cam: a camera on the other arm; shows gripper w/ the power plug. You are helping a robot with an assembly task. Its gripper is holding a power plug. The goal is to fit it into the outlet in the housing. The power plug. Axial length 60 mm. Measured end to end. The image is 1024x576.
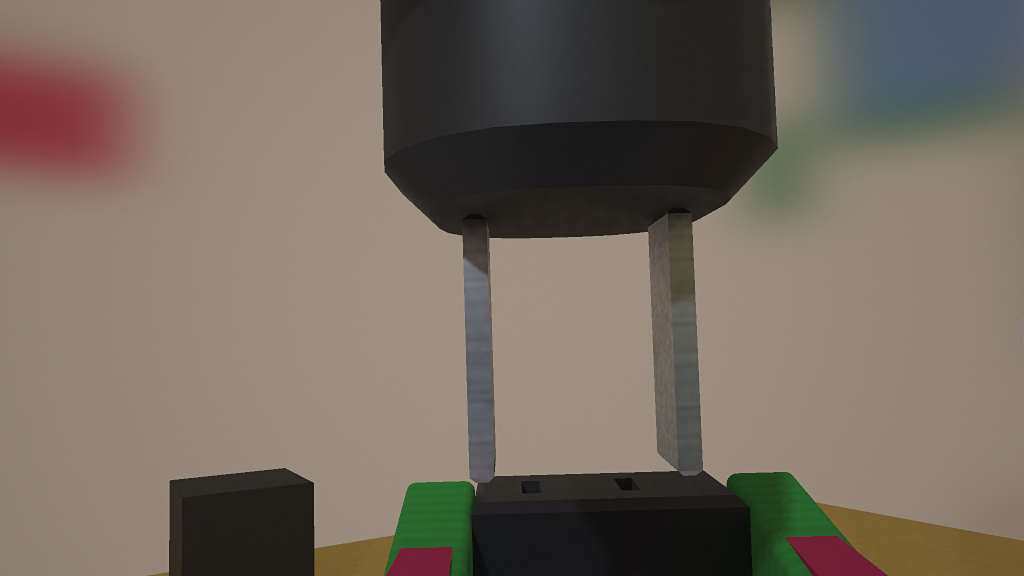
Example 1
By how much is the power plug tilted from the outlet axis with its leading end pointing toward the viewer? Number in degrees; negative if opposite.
0

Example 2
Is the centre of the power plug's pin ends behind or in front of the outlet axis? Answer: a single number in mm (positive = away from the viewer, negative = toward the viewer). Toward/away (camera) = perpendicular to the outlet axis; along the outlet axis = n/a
-49.8

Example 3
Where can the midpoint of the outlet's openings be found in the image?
[579, 485]

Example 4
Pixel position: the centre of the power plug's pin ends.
[581, 470]

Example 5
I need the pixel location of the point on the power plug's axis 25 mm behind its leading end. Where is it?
[567, 91]

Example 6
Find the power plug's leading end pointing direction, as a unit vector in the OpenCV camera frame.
[0.03, 1.00, -0.05]

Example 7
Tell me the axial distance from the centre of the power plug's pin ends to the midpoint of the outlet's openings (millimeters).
12.0 mm

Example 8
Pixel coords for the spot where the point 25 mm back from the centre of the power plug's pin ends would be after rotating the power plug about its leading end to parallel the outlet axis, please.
[569, 91]

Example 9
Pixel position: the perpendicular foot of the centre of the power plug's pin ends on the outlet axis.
[576, 394]
